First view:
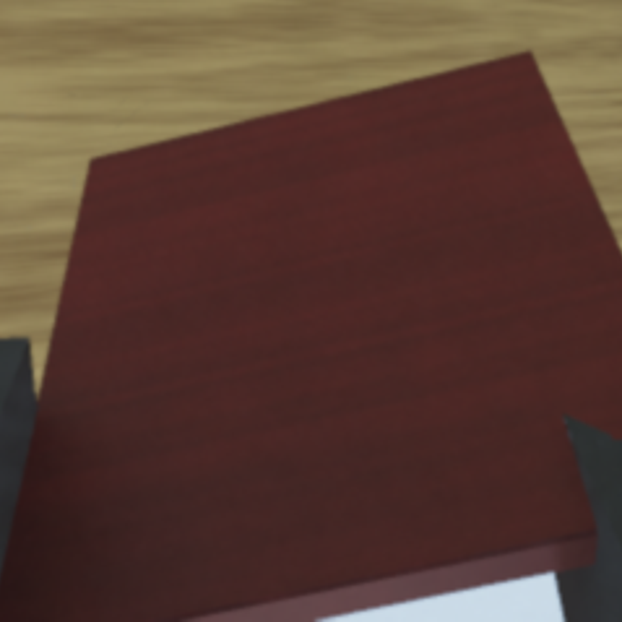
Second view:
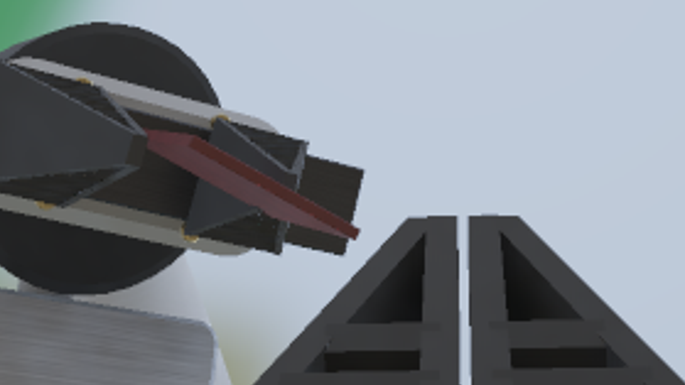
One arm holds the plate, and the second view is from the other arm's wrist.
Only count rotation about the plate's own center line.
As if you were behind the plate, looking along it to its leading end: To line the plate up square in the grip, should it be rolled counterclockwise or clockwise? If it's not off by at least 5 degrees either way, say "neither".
Clockwise
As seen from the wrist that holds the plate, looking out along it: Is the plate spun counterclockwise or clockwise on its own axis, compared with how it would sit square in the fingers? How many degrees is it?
Counterclockwise, 14 degrees
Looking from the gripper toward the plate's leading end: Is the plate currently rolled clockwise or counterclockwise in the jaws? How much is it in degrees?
Counterclockwise, 14 degrees
